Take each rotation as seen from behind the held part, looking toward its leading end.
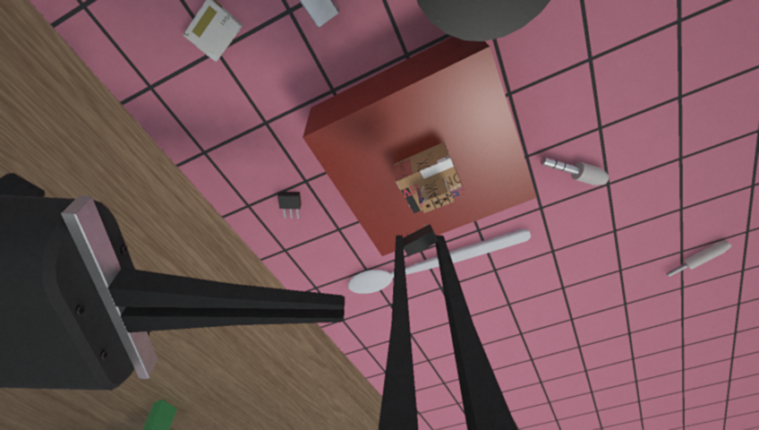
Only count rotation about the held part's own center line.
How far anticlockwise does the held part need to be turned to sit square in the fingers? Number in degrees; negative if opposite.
-28.8
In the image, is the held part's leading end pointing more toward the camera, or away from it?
Away
